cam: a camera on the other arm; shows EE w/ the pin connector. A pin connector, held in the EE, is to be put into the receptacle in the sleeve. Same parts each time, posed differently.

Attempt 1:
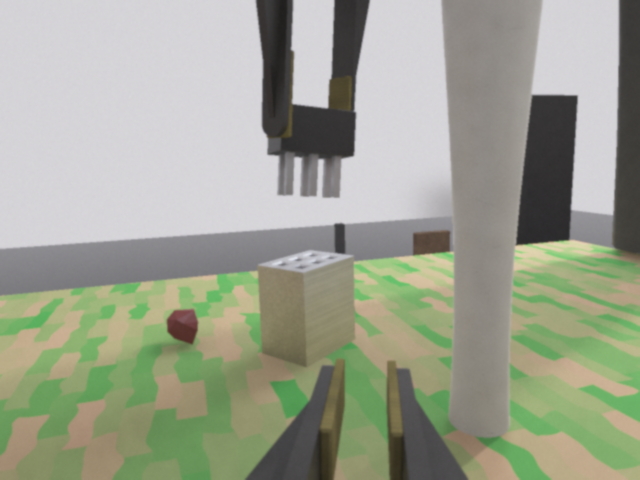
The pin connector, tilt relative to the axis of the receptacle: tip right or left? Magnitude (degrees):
4° left
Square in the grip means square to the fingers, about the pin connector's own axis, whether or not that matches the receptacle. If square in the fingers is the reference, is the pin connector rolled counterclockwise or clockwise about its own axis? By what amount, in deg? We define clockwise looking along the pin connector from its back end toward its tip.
32° clockwise
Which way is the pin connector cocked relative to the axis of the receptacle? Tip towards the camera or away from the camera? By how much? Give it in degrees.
6° towards
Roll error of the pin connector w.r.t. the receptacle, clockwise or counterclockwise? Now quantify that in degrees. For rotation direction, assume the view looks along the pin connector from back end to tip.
32° clockwise
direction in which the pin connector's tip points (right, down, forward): [-0.04, 1.00, 0.06]
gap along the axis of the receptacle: 31.7 mm

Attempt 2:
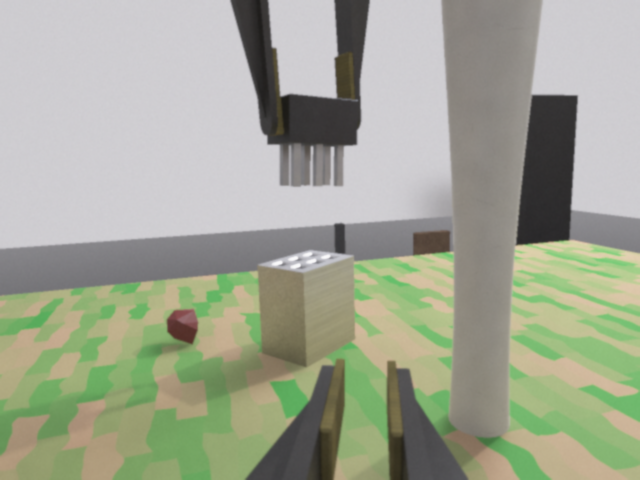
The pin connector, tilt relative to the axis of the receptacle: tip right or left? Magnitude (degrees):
2° left
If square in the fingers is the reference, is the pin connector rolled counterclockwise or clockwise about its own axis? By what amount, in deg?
0°
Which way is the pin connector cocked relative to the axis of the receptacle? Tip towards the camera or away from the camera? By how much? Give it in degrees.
1° towards
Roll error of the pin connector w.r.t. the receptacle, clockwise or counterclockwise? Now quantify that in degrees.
22° clockwise
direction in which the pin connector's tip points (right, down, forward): [-0.01, 0.99, 0.14]
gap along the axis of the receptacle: 36.7 mm

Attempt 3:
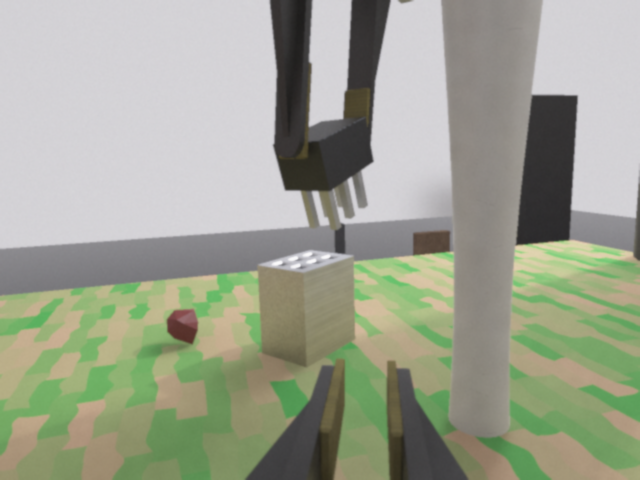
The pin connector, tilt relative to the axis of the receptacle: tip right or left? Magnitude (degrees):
11° right
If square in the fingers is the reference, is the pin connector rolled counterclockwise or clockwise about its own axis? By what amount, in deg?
0°
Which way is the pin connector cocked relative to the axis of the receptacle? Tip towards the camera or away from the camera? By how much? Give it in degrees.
14° away
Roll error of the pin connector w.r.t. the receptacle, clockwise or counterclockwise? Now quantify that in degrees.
0°
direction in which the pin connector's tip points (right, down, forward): [0.22, 0.90, 0.39]
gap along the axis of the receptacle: 23.0 mm

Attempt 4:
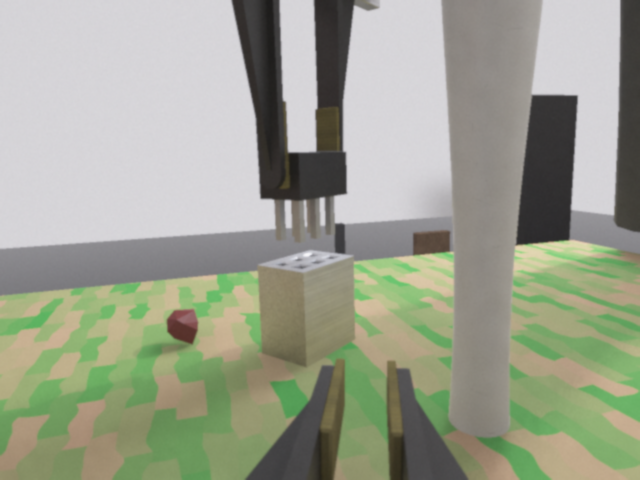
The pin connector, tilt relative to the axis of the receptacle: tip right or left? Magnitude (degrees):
0°
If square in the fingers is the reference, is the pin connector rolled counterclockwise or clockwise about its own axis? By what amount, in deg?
0°
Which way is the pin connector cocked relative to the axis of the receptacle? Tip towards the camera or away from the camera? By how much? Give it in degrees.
0°
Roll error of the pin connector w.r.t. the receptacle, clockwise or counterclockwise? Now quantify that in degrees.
0°
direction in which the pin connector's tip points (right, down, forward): [0.03, 0.99, 0.16]
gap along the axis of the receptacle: 11.8 mm

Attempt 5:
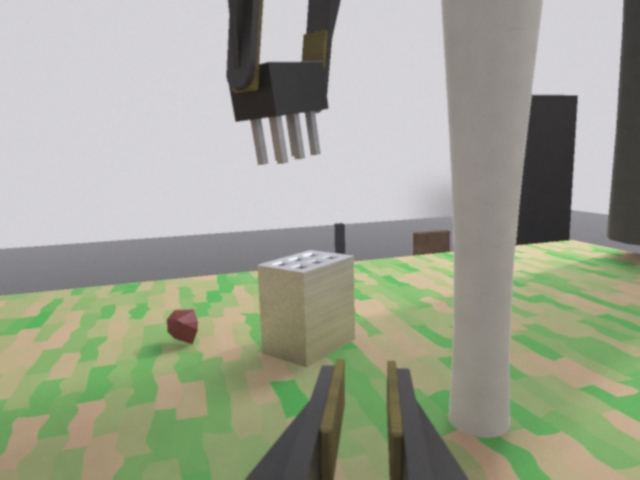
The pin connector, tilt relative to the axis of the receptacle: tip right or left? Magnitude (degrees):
6° right
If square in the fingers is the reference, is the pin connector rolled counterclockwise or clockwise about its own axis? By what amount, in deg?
0°
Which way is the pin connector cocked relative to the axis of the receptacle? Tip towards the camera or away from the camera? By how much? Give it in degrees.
5° away
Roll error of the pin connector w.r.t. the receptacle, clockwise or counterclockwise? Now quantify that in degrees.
0°
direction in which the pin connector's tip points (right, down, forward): [0.13, 0.96, 0.26]
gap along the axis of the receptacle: 50.1 mm

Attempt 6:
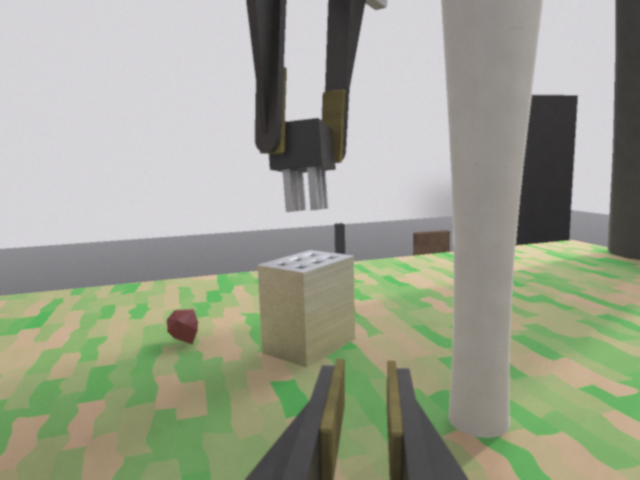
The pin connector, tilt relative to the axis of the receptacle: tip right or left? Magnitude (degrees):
3° right
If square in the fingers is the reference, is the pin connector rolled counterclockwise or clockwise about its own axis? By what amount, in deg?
26° counterclockwise
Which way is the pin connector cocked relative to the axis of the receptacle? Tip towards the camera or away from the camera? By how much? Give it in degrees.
6° towards
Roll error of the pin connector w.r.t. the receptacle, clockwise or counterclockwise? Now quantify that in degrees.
26° counterclockwise
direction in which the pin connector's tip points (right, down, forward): [0.08, 1.00, 0.06]
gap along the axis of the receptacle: 24.7 mm

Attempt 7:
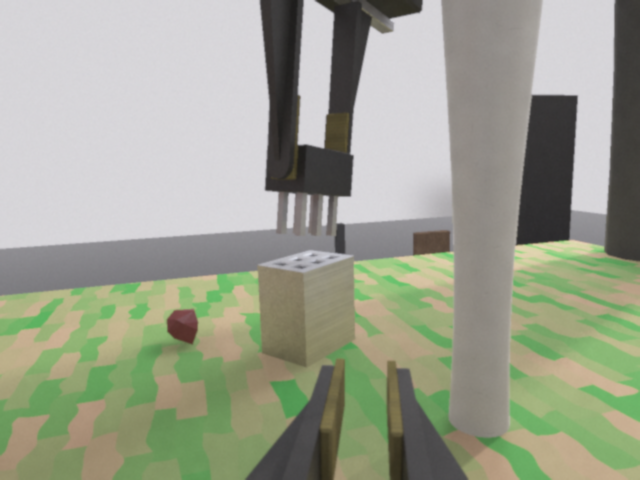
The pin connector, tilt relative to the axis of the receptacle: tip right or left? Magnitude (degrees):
5° left
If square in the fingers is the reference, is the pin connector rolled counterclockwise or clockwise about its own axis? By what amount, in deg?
2° clockwise
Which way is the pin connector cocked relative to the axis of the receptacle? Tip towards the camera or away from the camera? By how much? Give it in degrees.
6° towards
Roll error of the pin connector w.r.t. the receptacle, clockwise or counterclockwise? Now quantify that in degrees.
1° clockwise
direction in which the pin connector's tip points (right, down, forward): [-0.06, 1.00, 0.05]
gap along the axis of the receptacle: 13.0 mm

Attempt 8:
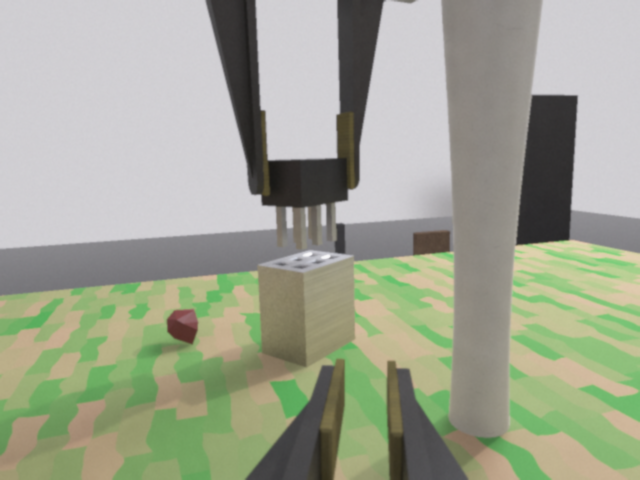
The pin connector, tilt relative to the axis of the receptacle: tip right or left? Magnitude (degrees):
0°
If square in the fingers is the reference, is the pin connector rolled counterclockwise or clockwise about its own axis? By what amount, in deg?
25° counterclockwise
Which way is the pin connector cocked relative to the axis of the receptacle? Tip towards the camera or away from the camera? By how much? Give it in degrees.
0°
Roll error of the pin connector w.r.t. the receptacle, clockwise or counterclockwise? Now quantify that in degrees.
0°
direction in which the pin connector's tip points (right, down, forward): [0.03, 0.99, 0.16]
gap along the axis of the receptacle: 8.6 mm
